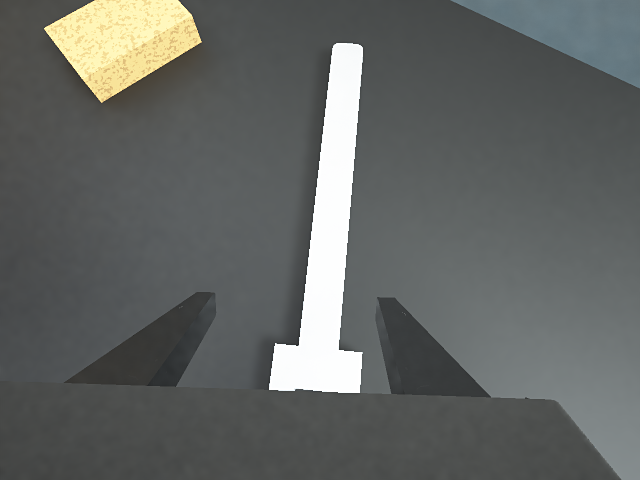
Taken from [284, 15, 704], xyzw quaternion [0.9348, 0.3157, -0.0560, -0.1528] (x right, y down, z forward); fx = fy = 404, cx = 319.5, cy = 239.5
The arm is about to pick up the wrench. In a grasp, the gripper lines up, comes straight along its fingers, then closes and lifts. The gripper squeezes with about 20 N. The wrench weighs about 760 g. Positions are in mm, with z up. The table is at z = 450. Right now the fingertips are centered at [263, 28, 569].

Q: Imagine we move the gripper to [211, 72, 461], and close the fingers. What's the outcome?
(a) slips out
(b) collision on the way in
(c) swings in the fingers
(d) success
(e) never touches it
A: b
